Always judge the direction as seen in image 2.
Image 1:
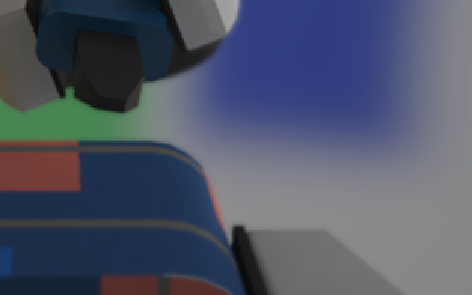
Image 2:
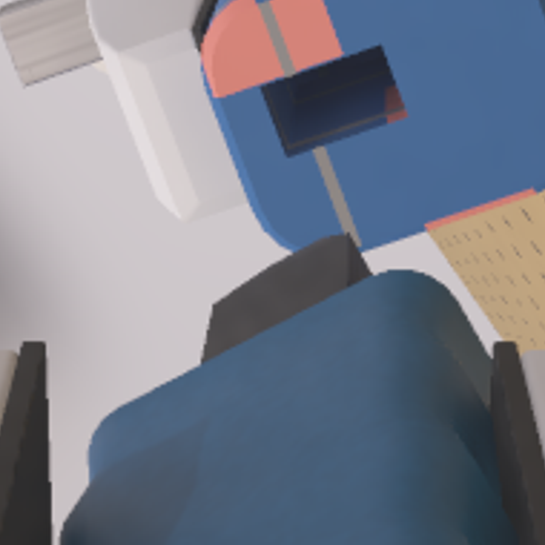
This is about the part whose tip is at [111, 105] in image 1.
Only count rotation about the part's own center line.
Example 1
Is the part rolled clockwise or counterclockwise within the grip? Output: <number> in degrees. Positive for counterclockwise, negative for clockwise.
29.9
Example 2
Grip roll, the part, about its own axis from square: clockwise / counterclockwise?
Counterclockwise
